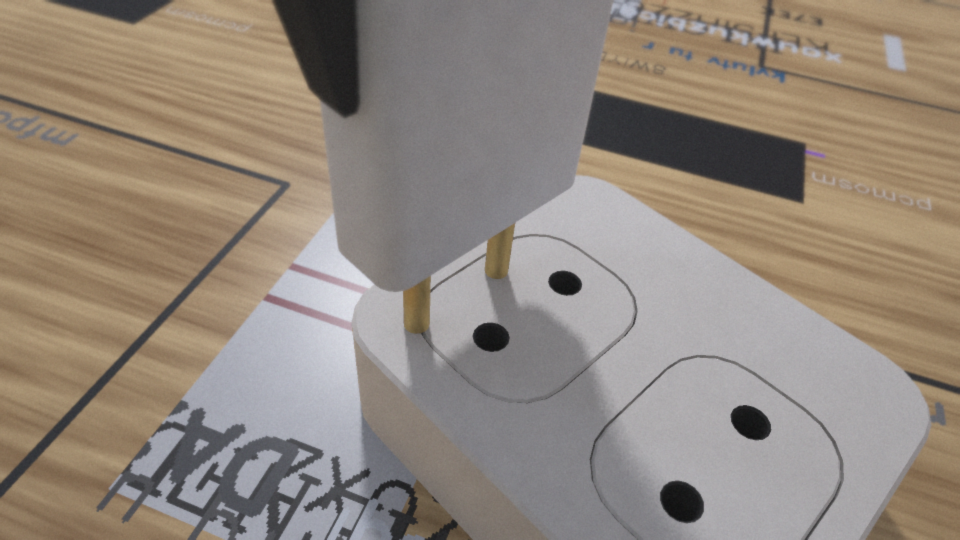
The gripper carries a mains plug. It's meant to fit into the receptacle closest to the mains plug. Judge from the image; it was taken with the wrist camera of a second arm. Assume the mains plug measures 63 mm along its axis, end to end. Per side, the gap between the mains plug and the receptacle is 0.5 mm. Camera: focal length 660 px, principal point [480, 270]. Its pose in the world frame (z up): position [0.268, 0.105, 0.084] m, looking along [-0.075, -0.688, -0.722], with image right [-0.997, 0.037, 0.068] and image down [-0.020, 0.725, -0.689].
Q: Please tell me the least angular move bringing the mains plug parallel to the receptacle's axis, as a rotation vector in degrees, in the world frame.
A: [0, 0, 0]
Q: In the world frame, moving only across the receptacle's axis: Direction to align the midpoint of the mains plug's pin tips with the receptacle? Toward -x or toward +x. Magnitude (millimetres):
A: 13 mm -x
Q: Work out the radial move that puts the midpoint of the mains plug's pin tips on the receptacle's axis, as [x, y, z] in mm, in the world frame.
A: [-12.5, 2.2, 0.0]
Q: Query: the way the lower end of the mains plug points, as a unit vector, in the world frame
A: [0.00, 0.00, -1.00]
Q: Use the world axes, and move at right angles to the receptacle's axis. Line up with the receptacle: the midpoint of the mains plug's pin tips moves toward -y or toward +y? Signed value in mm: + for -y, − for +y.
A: -2
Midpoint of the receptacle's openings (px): [529, 308]
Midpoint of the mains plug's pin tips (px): [458, 297]
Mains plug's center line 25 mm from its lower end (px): [465, 186]
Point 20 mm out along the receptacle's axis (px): [545, 224]
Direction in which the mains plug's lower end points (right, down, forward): [-0.07, 0.69, 0.72]
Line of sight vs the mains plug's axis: 41°
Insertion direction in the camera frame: [-0.07, 0.69, 0.72]
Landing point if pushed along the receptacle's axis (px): [458, 298]
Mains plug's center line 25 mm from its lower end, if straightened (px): [465, 186]
